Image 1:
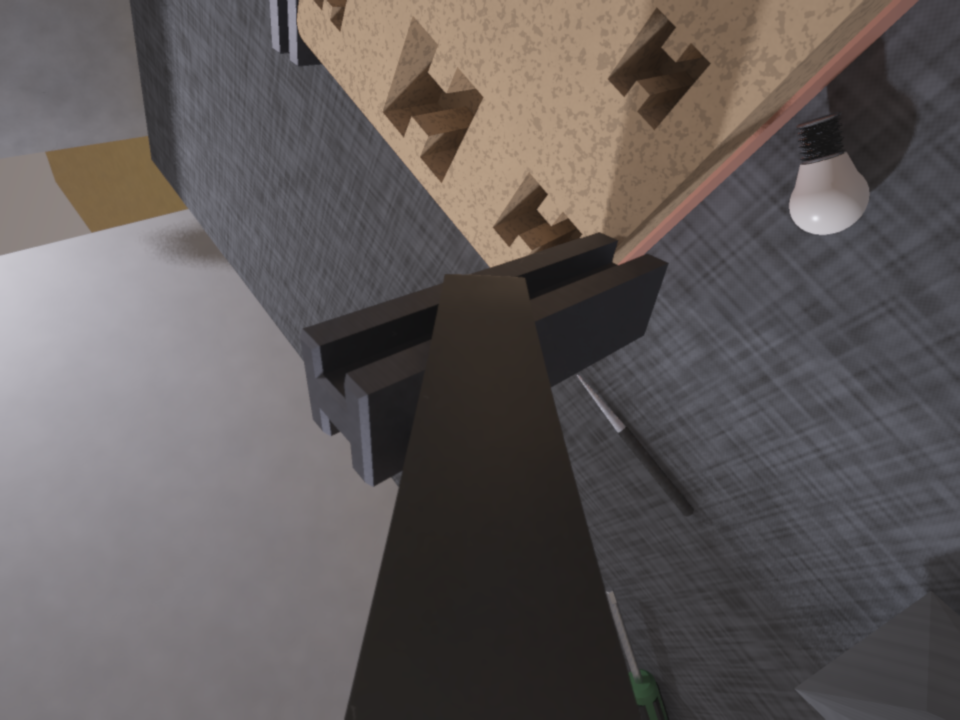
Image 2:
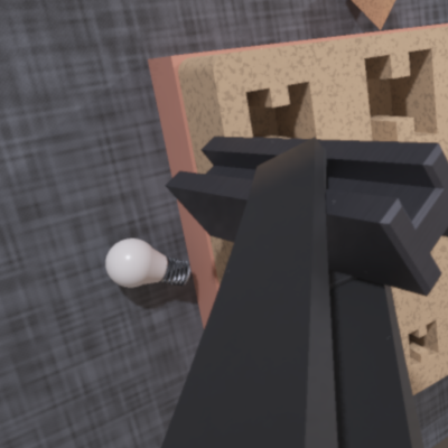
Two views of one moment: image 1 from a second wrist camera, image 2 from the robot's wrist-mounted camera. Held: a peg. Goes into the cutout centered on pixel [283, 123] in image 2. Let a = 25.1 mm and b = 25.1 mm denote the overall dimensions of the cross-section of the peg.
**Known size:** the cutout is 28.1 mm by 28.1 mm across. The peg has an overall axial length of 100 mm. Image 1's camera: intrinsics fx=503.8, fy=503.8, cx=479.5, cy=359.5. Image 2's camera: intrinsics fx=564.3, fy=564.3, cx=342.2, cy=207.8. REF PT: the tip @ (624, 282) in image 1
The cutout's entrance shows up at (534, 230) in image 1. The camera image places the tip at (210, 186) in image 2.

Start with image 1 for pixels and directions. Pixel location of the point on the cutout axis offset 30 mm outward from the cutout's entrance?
(477, 257)
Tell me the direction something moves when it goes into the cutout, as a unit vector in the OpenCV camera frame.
[0.67, -0.43, 0.61]
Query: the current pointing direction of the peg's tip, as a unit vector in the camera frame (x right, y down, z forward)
[0.75, -0.34, 0.56]
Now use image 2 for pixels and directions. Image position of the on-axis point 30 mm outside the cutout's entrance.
(328, 127)
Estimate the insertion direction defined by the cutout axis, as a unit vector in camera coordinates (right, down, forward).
[-0.59, -0.17, 0.79]
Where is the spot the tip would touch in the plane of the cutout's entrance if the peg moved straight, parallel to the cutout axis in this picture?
(206, 184)
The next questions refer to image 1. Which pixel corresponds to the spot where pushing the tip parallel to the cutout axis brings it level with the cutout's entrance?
(629, 279)
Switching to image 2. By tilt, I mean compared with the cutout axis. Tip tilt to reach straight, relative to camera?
6° away from the camera.
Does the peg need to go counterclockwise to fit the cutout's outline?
No
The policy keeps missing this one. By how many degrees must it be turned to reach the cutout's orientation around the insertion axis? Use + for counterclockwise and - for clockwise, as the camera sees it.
-30°
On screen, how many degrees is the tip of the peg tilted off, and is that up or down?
4°, down
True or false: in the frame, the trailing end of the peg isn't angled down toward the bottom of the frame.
True
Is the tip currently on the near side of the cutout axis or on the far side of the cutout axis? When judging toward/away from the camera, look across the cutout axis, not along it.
Near side
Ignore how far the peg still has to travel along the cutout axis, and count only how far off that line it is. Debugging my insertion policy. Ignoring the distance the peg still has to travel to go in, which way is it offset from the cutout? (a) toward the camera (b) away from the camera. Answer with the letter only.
a
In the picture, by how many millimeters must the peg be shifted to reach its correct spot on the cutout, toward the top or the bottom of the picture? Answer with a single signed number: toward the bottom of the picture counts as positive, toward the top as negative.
-28 mm
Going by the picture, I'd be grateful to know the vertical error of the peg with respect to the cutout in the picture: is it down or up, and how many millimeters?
Down, 28 mm
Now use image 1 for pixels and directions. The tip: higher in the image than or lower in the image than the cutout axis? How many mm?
Lower, 30 mm
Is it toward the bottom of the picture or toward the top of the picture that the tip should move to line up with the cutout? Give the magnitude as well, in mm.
Up, 30 mm
